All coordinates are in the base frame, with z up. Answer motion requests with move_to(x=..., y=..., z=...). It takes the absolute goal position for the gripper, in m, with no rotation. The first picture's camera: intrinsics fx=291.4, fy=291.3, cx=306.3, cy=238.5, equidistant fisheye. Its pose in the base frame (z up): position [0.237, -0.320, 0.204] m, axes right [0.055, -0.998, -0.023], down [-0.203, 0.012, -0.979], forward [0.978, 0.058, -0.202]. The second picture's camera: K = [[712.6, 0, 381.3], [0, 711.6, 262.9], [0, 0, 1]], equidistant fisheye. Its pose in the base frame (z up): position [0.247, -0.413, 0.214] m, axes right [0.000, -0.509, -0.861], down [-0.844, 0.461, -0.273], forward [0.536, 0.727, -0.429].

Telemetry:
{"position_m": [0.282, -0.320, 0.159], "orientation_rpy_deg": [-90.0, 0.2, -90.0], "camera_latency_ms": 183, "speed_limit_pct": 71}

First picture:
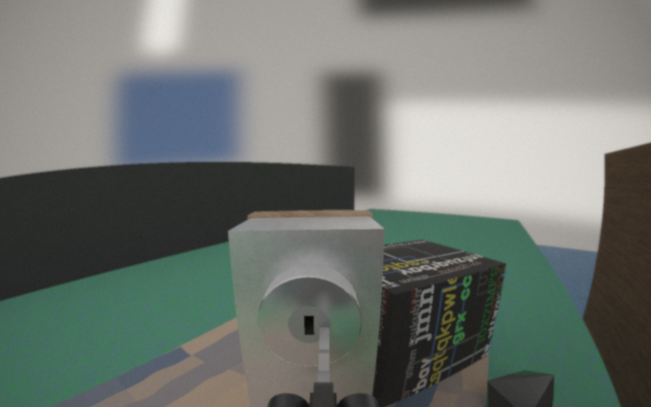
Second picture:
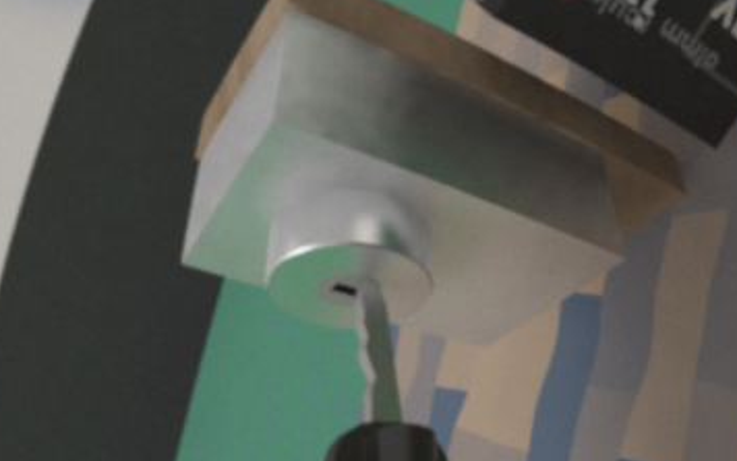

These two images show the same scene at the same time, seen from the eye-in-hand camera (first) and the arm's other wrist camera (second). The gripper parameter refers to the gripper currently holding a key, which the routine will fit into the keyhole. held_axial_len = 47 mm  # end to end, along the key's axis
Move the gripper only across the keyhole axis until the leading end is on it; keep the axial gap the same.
move_to(x=0.282, y=-0.316, z=0.160)
